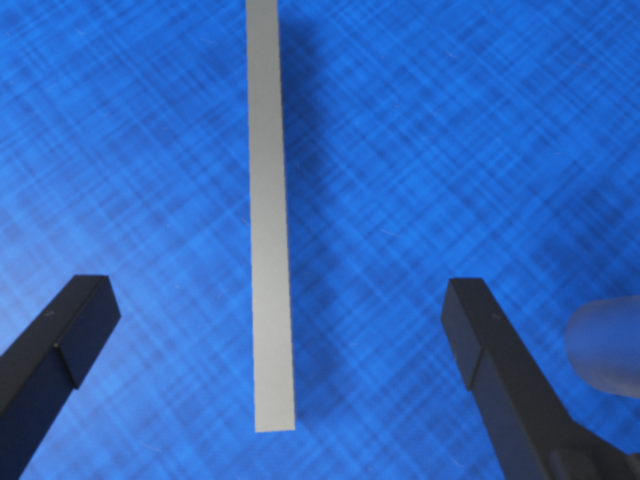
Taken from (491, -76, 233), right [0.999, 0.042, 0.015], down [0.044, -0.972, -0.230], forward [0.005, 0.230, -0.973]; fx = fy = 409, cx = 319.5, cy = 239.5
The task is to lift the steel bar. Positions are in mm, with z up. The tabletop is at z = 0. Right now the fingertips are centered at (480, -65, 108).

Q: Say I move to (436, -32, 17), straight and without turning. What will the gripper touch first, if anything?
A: Nothing

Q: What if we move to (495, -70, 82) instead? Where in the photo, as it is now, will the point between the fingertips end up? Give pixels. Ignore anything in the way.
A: (327, 319)

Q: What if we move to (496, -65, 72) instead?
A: (328, 307)

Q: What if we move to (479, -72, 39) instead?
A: (288, 326)

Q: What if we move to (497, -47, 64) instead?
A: (332, 265)

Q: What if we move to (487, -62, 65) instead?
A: (305, 300)

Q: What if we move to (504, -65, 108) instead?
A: (358, 300)

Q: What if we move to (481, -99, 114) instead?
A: (273, 422)

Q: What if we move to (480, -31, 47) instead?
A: (295, 236)
